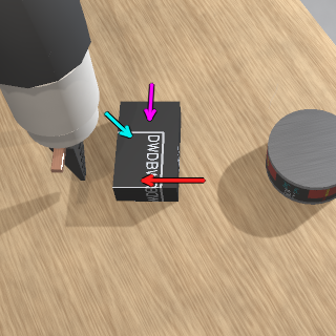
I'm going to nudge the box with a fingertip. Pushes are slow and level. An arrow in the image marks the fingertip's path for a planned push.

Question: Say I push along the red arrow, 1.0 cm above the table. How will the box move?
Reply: It slides, and turns clockwise by about 30° (seen from above).

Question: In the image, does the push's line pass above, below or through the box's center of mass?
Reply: Below it

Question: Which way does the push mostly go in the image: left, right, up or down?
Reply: left

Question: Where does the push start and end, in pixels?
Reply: From [203, 180] to [143, 180]
